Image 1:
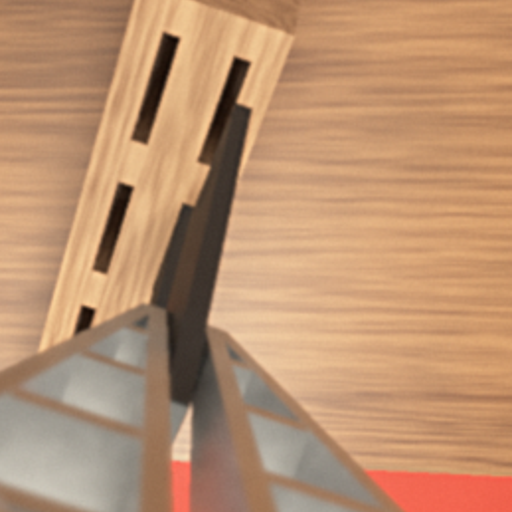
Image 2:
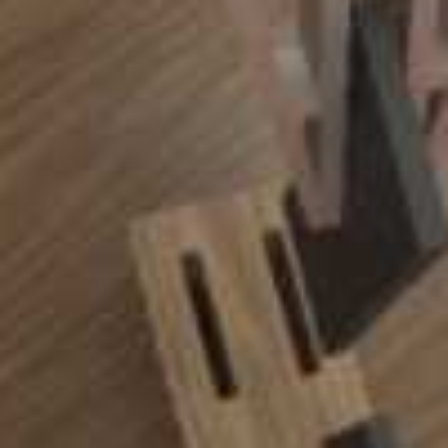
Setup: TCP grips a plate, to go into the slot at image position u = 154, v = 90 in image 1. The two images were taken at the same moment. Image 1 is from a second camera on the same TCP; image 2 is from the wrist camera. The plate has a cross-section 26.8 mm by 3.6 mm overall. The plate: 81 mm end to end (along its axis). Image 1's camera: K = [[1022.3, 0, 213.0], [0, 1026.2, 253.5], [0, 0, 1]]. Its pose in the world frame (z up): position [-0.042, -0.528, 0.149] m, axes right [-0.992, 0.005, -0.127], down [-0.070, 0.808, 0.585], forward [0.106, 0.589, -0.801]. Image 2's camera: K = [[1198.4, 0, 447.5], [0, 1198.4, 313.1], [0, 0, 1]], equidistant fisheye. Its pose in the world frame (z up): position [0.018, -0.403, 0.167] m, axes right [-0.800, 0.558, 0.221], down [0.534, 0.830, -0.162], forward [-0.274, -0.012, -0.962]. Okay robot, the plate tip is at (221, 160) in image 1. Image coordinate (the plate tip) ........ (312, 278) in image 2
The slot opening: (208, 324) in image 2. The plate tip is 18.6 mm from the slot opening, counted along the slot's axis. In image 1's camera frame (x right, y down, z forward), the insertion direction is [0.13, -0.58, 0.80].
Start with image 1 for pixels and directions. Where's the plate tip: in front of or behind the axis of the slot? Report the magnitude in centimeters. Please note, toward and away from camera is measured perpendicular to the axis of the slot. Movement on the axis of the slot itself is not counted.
behind, 0.02 cm

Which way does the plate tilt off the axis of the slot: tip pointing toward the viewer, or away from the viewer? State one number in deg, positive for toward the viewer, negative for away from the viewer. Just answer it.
0

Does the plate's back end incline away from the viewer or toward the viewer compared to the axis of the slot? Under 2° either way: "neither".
neither

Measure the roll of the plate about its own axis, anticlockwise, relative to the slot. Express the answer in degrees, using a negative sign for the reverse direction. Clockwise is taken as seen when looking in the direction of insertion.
-1

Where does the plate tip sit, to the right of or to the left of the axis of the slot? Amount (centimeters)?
right, 1.73 cm

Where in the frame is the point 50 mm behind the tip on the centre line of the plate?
(183, 320)

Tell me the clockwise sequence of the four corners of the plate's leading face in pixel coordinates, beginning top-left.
(235, 101), (253, 107), (208, 215), (192, 209)

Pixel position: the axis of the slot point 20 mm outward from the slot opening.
(137, 137)

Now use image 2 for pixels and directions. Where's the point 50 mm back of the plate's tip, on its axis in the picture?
(355, 200)

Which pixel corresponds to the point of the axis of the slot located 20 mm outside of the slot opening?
(211, 305)

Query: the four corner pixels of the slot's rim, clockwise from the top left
(177, 254), (198, 249), (239, 395), (218, 401)

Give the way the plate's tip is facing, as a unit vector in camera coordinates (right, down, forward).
[-0.22, 0.16, 0.96]

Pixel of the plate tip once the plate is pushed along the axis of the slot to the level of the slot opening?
(300, 298)

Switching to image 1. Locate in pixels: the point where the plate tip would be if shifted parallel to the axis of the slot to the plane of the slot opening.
(232, 115)

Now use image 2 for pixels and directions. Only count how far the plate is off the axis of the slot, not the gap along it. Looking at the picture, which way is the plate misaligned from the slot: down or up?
Up
